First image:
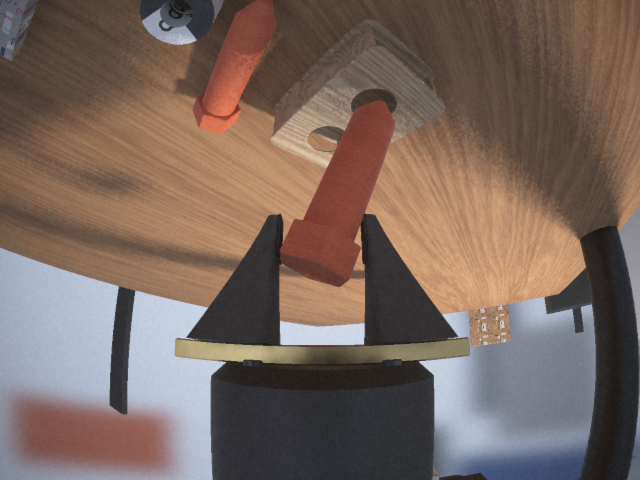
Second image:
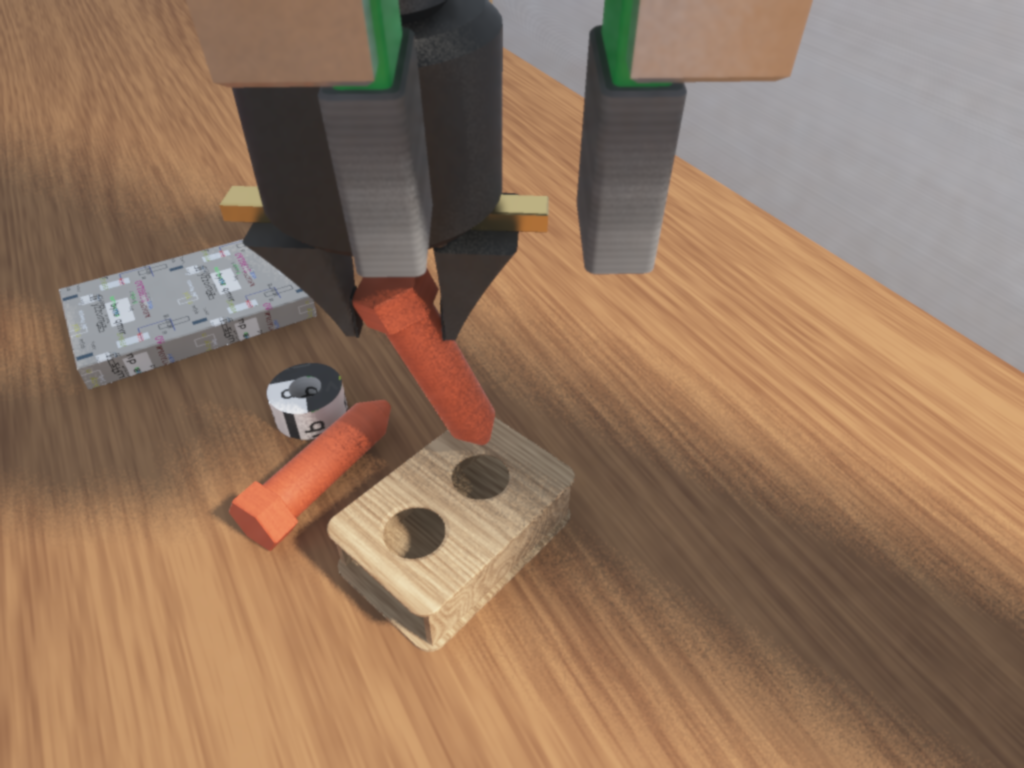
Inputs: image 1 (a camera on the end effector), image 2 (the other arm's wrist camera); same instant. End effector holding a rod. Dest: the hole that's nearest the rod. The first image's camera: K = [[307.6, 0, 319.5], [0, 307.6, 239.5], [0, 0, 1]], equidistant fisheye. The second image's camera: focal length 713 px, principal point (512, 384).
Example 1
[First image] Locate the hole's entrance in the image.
(374, 106)
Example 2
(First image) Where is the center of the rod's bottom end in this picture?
(380, 105)
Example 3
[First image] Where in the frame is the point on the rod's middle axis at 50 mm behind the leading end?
(341, 198)
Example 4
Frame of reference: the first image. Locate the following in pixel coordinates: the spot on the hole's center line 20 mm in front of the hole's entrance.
(378, 138)
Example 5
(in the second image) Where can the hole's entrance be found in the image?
(480, 474)
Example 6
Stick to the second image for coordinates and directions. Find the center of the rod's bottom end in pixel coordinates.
(483, 439)
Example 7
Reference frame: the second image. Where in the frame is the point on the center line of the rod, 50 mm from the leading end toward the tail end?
(425, 345)
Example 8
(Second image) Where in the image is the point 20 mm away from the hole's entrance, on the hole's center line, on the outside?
(479, 439)
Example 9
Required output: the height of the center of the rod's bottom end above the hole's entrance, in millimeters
9.2 mm
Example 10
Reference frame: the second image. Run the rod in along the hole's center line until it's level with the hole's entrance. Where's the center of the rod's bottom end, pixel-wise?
(484, 455)
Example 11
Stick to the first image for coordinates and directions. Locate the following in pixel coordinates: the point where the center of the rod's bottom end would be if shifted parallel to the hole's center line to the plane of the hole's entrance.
(378, 91)
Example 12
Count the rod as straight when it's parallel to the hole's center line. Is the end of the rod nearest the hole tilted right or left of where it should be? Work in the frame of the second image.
right
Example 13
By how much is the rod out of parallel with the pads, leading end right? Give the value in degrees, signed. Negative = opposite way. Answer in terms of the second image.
+22
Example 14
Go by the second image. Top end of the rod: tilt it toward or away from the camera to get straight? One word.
toward
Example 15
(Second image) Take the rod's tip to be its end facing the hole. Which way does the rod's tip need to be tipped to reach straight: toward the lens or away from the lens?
Away from the lens, by 2°.
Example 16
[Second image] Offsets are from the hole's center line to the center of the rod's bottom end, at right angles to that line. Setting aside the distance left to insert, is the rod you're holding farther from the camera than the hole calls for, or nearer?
Farther
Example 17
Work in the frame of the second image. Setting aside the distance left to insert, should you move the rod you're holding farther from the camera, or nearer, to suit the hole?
Nearer
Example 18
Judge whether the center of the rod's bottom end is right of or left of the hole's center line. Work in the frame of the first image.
Right
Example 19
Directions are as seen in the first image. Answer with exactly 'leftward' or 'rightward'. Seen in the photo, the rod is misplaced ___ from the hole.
rightward
